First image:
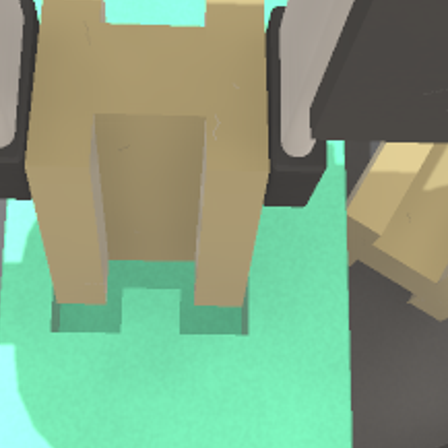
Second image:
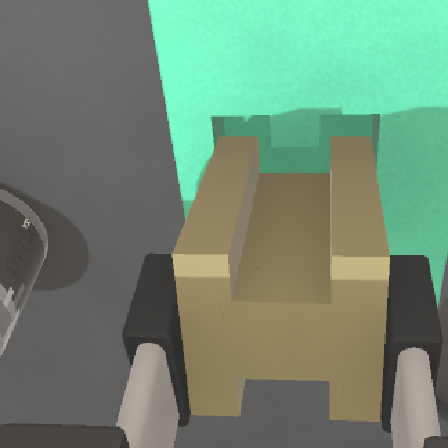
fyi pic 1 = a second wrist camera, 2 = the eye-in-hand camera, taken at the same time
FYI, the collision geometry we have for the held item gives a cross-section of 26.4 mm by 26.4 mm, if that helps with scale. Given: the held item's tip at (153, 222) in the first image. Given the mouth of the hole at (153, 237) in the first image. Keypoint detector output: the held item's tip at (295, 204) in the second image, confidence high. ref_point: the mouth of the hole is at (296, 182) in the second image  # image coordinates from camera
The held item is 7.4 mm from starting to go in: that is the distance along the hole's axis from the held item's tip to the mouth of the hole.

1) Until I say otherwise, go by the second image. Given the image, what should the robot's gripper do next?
Tilt the held item's back end 12.8° further from the camera, pivoting on its tip. Then push it straight in.
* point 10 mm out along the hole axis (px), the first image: (153, 222)
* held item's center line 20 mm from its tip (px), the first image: (152, 154)
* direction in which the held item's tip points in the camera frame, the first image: [-0.07, 0.49, 0.87]
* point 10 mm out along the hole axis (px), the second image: (294, 216)
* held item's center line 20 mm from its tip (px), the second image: (289, 262)
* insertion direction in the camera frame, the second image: [0.07, -0.65, 0.76]
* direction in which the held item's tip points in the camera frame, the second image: [0.09, -0.46, 0.88]
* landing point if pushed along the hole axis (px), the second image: (296, 179)
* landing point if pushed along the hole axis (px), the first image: (153, 233)
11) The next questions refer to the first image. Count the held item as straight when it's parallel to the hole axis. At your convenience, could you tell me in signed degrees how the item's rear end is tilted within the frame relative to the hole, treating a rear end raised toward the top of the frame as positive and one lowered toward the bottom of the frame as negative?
+12.9°
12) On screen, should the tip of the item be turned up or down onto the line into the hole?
up
